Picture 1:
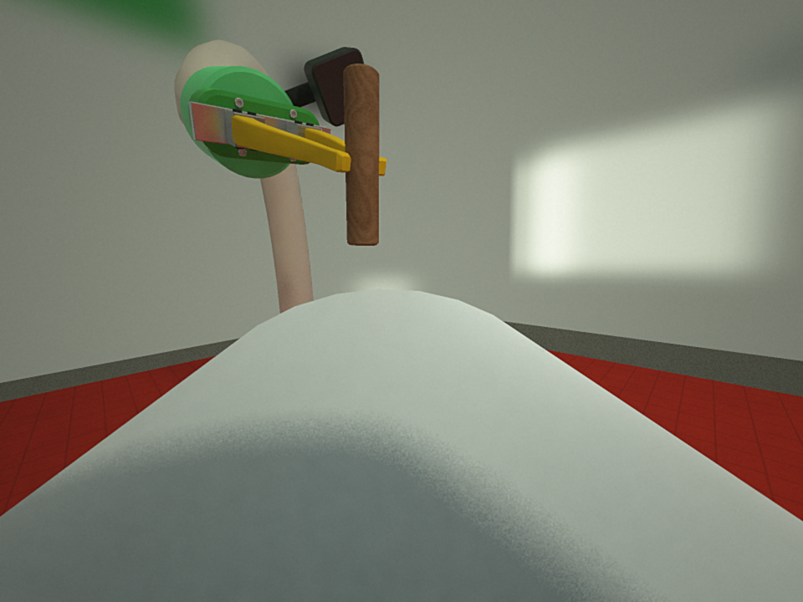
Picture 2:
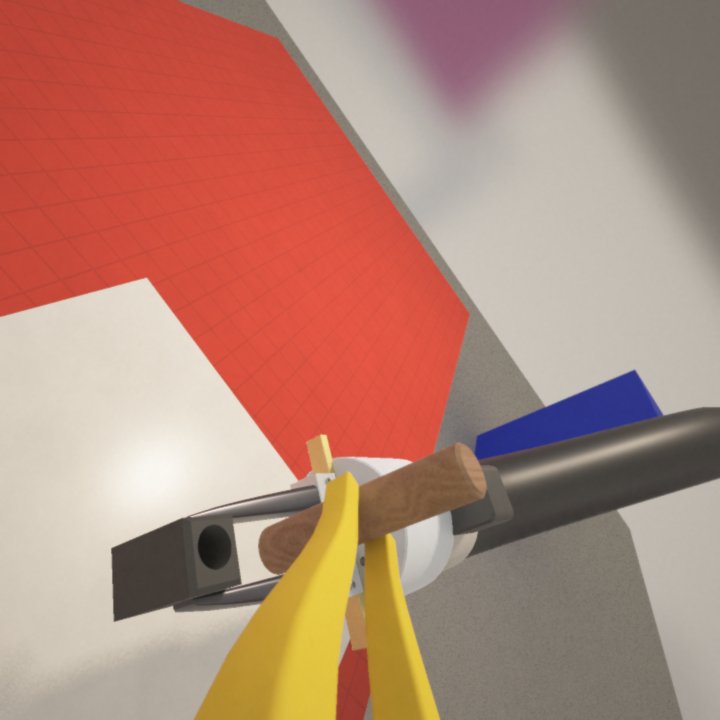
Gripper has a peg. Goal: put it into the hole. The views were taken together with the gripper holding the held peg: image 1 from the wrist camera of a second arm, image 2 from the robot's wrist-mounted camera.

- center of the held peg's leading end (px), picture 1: (363, 244)
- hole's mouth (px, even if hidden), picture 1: (381, 300)
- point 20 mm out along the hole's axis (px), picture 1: (379, 260)
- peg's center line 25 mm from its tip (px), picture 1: (362, 189)
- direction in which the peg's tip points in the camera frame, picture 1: [-0.02, 0.97, 0.25]
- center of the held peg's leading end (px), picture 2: (273, 550)
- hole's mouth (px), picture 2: (215, 546)
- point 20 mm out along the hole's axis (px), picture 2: (256, 531)
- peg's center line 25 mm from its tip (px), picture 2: (333, 525)
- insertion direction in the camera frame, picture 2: [-0.82, 0.42, 0.38]
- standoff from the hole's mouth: 27.6 mm
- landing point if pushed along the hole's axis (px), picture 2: (213, 571)
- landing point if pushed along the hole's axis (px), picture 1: (365, 300)
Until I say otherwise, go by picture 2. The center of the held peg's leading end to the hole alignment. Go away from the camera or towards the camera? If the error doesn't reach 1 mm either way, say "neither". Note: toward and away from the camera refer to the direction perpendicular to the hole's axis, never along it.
away
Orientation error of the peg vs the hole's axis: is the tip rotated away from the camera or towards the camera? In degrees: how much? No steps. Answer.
1° away
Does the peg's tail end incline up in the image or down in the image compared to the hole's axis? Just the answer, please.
up
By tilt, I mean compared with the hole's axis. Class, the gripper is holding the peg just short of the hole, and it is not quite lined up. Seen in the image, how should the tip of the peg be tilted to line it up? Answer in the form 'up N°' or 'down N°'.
up 2°
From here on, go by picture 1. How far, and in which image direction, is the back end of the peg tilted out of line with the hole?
2° to the right
